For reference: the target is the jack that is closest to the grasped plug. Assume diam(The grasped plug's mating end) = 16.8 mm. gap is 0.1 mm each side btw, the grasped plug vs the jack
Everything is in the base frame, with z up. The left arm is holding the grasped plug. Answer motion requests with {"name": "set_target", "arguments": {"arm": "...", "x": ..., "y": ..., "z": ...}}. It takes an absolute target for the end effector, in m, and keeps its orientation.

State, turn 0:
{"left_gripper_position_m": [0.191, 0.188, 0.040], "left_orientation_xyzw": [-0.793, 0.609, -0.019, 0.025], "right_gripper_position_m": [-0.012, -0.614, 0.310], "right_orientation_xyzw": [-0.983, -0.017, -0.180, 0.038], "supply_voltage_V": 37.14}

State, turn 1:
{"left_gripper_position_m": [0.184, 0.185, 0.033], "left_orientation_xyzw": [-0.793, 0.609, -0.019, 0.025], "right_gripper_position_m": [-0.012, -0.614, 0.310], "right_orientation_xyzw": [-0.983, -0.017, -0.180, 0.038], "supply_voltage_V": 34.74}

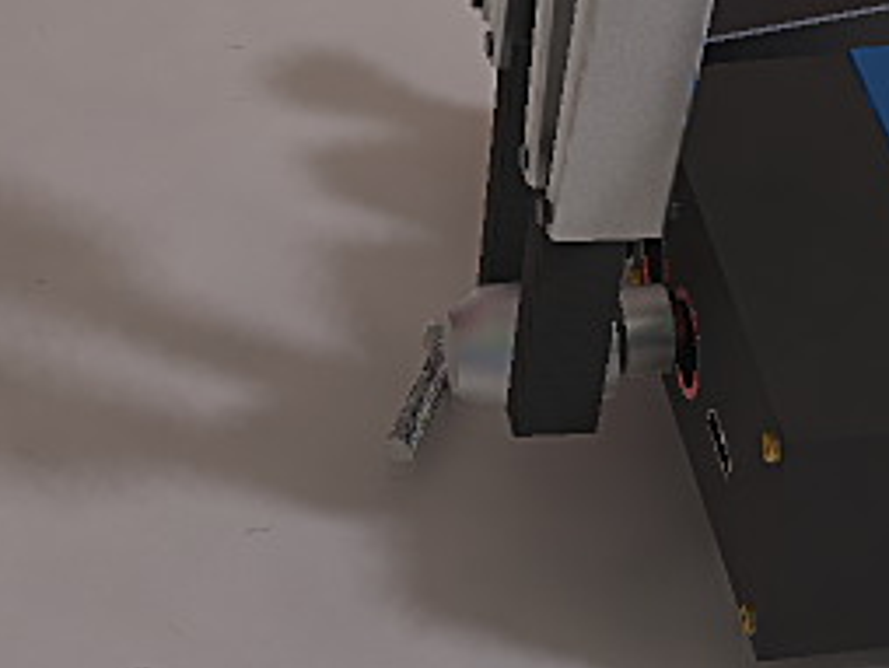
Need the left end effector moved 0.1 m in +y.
{"name": "set_target", "arguments": {"arm": "left", "x": 0.184, "y": 0.285, "z": 0.033}}
